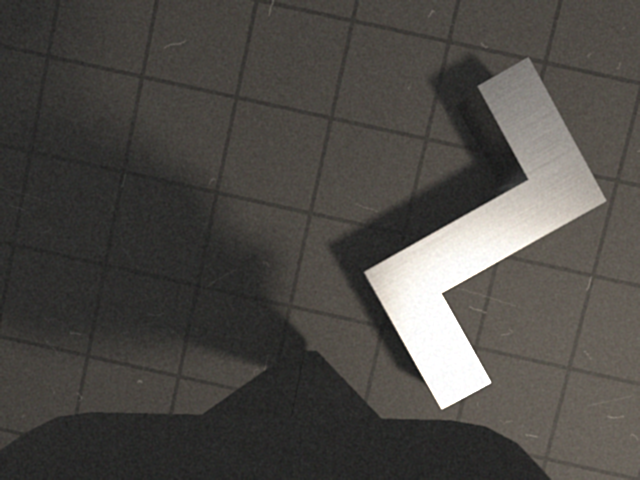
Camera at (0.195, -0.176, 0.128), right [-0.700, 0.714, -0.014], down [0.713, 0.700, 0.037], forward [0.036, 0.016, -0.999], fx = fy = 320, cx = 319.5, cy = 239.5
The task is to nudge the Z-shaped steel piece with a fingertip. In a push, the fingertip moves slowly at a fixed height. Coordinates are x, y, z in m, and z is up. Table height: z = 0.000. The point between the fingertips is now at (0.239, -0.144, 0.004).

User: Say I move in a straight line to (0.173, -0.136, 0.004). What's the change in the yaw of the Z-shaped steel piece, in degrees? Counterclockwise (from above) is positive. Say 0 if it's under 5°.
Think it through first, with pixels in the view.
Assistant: The push goes from (304, 366) to (439, 260).
In the view, it goes mostly right.
The center of mass is at (472, 236). Projected to the push's height, it's at (467, 235).
The push's line passes through the center of mass.
Pushing right, through the center of mass, slides it with almost no turn.
Answer: 0

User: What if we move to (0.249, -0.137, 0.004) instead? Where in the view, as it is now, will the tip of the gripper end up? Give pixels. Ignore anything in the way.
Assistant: (301, 396)

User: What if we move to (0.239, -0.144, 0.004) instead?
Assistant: (305, 366)
